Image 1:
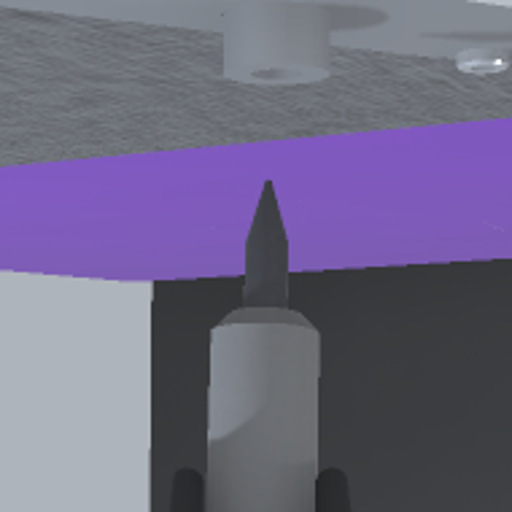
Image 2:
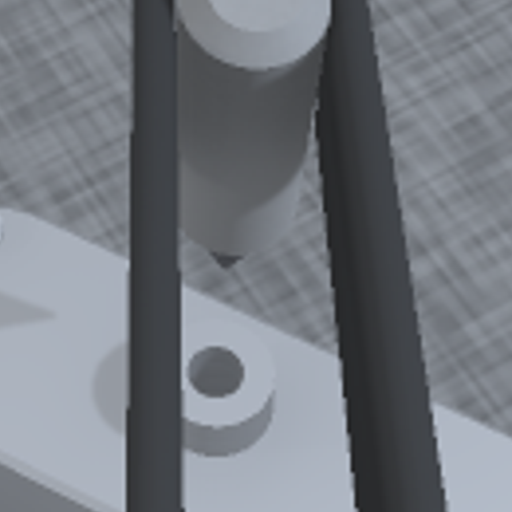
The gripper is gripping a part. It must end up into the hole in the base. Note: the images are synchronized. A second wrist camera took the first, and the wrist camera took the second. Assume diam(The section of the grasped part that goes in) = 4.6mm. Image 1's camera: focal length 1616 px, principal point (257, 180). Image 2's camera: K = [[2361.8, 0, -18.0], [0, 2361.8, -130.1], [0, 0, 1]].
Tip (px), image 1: (268, 180)
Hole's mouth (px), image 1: (276, 74)
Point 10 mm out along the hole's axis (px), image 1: (276, 169)
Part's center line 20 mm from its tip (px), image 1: (264, 366)
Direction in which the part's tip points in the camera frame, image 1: [0.02, -0.96, 0.27]
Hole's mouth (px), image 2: (215, 372)
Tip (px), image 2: (224, 267)
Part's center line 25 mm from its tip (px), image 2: (237, 153)
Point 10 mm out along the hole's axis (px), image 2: (217, 321)
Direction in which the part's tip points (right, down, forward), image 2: [0.04, 0.53, 0.85]
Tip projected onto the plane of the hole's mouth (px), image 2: (223, 321)
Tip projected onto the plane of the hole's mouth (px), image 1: (268, 84)
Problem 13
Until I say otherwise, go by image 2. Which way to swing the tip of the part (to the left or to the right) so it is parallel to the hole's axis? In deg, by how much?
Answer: 2° right
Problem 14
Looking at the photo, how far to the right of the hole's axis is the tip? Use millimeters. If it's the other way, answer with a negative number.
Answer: +0.5
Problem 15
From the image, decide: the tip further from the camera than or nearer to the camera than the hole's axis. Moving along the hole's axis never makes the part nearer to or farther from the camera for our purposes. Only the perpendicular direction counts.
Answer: Further
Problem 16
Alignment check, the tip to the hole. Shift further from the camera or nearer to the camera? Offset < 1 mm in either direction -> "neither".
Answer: Nearer
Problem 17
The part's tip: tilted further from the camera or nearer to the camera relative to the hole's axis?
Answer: Further
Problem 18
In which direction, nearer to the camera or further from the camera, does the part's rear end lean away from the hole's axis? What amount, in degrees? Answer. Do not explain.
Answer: 7° nearer
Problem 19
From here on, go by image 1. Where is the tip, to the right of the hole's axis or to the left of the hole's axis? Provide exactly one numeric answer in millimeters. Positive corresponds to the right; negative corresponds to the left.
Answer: -0.9
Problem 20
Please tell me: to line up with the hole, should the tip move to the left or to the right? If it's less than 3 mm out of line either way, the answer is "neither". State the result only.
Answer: neither
